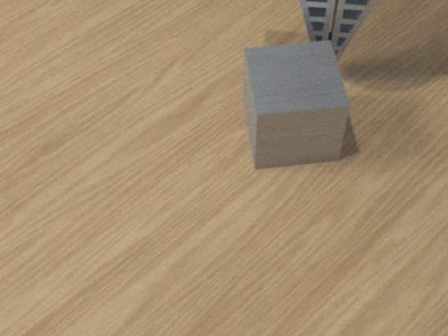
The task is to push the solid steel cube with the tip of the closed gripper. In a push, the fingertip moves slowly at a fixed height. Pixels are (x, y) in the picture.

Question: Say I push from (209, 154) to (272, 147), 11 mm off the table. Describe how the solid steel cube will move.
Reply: It slides, and turns counterclockwise by about 25° (seen from above).
